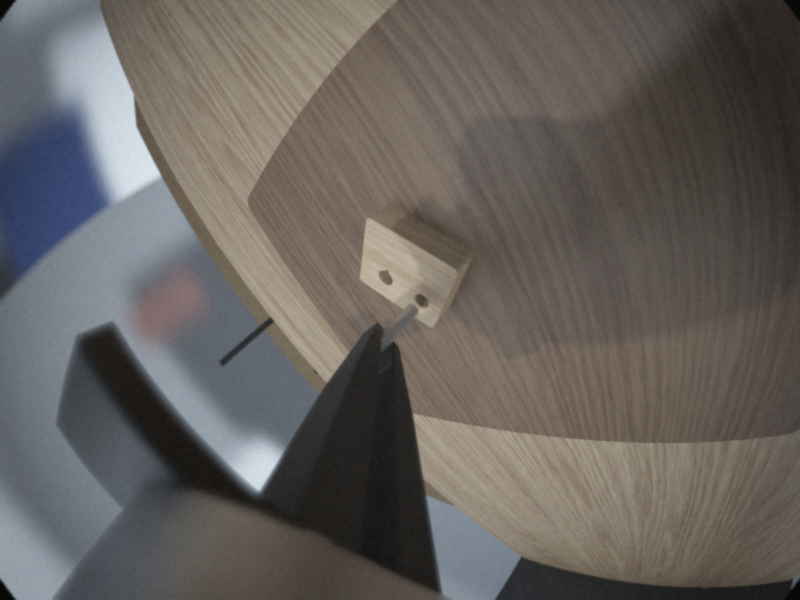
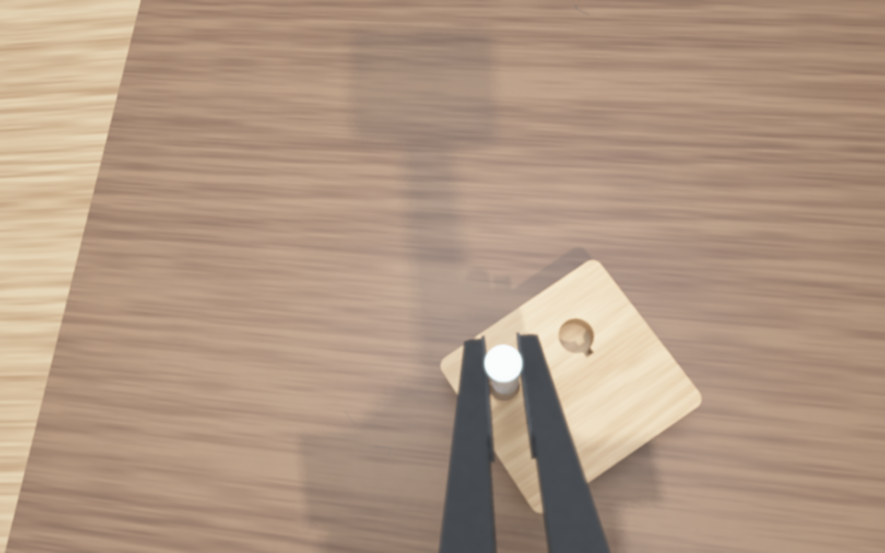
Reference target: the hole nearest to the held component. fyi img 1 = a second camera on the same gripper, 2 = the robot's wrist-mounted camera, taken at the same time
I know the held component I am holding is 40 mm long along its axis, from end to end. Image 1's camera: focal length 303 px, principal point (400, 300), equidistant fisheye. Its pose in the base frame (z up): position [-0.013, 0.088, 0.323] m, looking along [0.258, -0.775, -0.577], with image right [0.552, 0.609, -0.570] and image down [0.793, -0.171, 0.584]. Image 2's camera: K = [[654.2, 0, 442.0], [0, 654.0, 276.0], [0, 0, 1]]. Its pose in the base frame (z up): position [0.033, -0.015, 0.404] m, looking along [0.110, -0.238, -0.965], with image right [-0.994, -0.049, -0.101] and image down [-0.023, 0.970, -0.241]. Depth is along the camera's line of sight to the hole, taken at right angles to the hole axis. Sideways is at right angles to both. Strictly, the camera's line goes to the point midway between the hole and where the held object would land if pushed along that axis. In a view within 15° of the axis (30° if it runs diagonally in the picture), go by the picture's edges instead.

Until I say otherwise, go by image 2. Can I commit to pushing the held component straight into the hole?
Yes. It's lined up and straight, so slide it straight in.
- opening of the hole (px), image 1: (421, 301)
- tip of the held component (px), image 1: (413, 308)
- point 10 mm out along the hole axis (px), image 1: (410, 312)
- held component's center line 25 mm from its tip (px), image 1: (384, 340)
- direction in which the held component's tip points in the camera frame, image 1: [0.57, -0.58, 0.58]
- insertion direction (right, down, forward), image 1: [0.57, -0.58, 0.58]
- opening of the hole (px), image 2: (504, 384)
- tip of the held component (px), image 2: (505, 380)
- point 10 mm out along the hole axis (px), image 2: (503, 381)
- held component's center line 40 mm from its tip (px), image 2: (503, 363)
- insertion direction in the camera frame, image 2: [0.10, 0.24, 0.97]
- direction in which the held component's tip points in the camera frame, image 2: [0.10, 0.24, 0.97]
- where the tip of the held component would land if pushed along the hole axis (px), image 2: (505, 382)
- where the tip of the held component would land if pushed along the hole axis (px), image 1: (420, 301)
